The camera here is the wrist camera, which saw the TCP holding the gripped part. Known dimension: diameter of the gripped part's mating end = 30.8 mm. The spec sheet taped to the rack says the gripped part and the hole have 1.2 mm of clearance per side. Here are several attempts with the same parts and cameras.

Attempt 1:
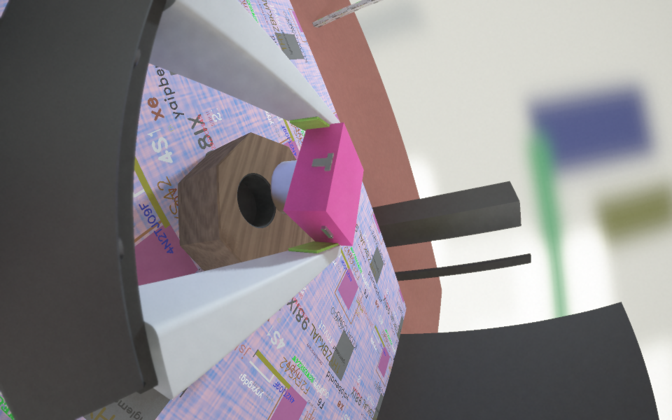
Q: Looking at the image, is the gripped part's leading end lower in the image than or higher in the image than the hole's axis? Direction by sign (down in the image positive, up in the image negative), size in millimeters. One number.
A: -3.0
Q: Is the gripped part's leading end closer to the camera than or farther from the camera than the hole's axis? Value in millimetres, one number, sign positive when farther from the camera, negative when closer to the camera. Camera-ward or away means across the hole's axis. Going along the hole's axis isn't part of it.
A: 0.7
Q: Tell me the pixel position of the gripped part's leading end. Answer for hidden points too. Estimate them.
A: (284, 188)
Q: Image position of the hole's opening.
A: (257, 200)

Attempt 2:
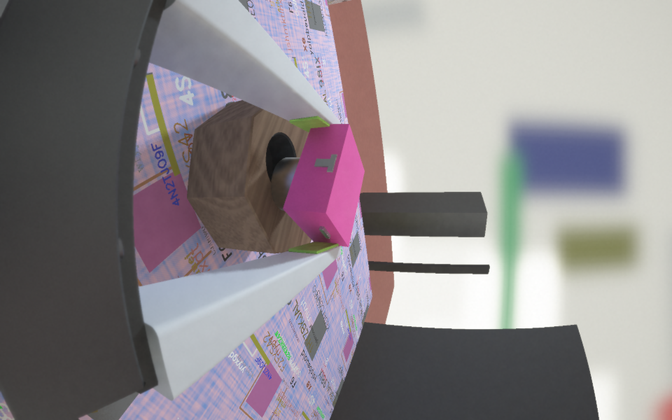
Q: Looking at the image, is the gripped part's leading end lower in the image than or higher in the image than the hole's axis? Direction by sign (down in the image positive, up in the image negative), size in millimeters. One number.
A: 12.9
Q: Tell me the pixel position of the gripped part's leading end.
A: (284, 184)
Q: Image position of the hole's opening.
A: (282, 162)

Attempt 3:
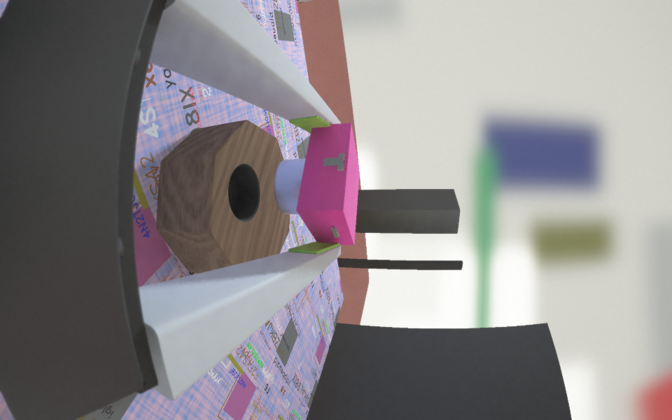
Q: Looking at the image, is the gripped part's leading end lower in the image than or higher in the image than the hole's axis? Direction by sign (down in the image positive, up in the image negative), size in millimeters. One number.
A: -2.9
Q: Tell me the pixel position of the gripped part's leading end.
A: (284, 186)
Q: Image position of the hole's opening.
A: (245, 192)

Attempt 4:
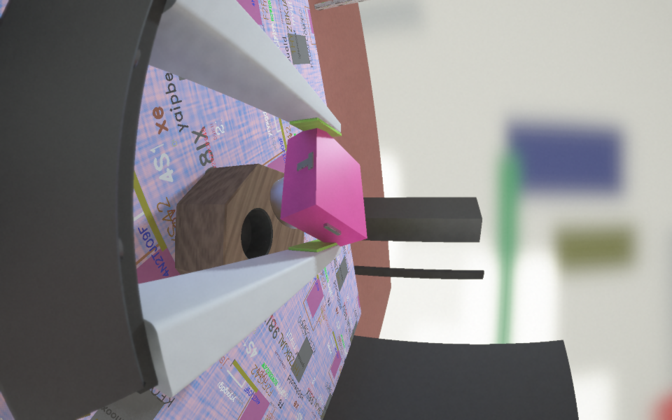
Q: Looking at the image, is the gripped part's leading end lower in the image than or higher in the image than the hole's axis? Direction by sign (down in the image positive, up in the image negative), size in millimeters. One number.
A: -19.6
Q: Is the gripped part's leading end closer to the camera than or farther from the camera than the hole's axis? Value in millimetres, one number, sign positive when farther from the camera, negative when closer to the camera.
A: -2.4
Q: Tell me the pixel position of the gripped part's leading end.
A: (287, 204)
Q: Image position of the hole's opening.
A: (258, 235)

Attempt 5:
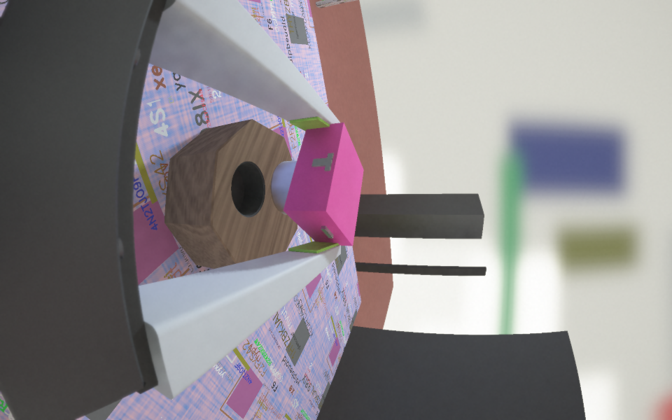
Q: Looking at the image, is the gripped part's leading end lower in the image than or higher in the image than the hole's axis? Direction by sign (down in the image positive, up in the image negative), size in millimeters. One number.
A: 0.0
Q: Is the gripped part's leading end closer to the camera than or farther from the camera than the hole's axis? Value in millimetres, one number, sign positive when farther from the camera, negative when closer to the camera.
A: 0.0
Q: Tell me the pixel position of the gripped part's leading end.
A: (284, 188)
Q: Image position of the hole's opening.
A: (249, 189)

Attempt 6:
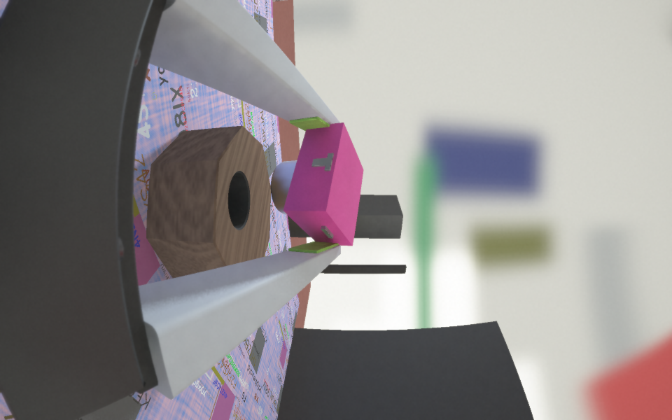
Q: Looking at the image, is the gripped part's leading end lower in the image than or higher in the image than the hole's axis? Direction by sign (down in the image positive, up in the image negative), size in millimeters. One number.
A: -7.3
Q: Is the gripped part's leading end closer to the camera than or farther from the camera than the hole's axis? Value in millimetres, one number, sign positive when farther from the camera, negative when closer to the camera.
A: 2.3
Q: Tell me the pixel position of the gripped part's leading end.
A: (284, 188)
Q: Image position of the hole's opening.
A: (240, 200)

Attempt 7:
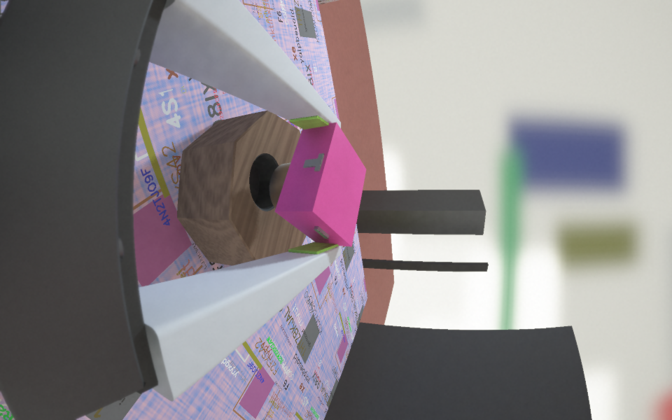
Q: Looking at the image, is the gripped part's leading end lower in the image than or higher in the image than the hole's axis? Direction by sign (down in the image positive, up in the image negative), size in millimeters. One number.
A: 4.9
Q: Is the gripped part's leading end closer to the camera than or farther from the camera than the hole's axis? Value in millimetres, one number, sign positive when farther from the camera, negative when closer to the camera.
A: 2.3
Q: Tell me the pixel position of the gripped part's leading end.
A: (285, 189)
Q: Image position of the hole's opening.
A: (267, 182)
